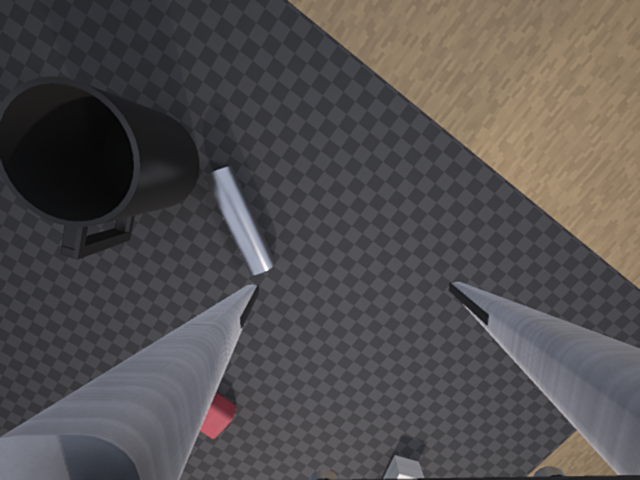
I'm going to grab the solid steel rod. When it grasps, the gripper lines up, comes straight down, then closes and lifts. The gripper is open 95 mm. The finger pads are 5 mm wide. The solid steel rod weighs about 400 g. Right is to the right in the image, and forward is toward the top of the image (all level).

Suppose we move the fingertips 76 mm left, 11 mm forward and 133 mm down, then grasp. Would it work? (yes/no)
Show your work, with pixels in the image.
Open fingertips: (203, 222) and (306, 221)
Their height above the table: 9 mm
Way in: clear.
The fingers overlap it by 17 mm from their tips.
Width at the pads: 28 mm
Once gripped, the pads press on it about 20° from head-on.
Weight: about 400 g
Center of mass: (241, 222), 1 mm horizontally from the middle of where it's gripped
The pads can hold that.
Answer: yes
